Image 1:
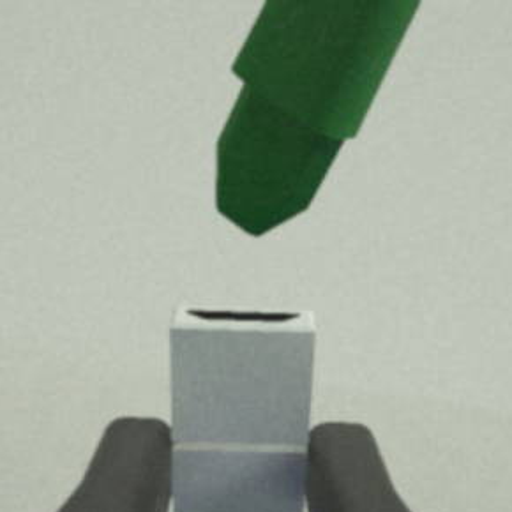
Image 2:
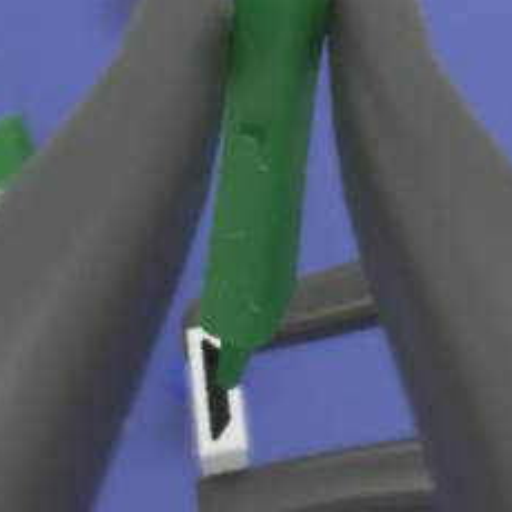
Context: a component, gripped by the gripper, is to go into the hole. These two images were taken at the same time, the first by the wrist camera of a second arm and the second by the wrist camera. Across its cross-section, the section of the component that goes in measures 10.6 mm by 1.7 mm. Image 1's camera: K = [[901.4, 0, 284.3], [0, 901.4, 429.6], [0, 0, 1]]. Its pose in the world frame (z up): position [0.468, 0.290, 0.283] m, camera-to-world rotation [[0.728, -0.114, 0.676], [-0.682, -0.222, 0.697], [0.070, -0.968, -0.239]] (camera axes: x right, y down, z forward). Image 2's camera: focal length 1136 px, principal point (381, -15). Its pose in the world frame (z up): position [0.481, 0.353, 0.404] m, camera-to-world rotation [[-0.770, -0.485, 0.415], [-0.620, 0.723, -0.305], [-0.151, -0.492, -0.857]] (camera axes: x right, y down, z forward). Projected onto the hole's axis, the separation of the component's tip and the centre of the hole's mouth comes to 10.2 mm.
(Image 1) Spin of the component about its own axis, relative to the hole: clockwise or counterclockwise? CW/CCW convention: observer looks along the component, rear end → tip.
clockwise
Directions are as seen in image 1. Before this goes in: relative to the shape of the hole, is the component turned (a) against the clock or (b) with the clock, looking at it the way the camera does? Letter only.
b
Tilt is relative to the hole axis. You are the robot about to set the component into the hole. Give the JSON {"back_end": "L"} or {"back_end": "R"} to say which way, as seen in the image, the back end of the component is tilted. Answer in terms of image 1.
{"back_end": "R"}
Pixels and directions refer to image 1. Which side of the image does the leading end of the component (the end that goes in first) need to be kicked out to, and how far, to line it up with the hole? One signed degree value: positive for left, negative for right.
-24°
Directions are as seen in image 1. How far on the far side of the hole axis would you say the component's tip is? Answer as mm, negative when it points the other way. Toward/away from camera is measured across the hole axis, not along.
-2.6
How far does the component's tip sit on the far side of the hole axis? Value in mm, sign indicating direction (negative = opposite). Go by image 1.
-2.6
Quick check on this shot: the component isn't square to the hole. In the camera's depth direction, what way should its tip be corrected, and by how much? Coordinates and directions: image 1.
Toward the camera, 8°
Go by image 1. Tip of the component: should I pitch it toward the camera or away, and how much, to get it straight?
Toward, 8°
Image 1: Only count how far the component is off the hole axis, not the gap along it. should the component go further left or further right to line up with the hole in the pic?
further right
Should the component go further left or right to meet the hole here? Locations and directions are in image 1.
right
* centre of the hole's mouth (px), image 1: (243, 316)
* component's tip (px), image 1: (234, 222)
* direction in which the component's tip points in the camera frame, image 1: [-0.45, 0.72, 0.52]
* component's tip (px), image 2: (239, 373)
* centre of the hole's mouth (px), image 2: (216, 387)
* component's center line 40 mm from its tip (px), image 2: (273, 88)
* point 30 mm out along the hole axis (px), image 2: (210, 321)
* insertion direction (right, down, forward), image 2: [-0.11, 0.51, 0.86]
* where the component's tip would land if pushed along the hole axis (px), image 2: (239, 392)
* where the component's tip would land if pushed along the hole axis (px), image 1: (232, 325)
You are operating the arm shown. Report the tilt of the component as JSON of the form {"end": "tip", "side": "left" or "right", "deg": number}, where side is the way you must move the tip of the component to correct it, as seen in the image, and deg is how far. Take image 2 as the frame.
{"end": "tip", "side": "right", "deg": 3}
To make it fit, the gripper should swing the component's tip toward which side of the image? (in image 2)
Right
